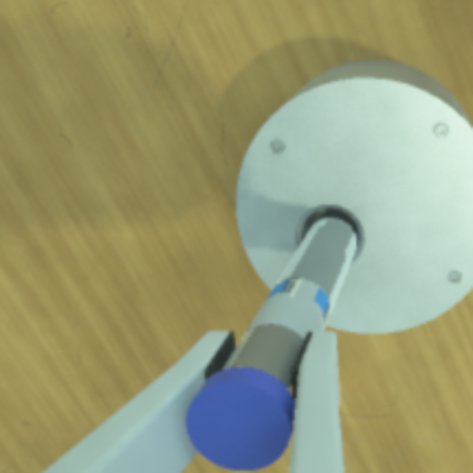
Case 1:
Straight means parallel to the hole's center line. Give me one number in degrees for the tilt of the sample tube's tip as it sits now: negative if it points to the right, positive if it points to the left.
-4°
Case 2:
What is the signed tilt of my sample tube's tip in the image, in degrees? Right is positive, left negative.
4°
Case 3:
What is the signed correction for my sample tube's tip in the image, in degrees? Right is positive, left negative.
-4°
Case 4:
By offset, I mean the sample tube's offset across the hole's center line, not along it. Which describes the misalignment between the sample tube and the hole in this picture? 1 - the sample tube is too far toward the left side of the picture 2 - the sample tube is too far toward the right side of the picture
2
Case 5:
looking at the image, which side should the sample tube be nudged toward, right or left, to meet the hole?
left
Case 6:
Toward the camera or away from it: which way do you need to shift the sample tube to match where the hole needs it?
Away
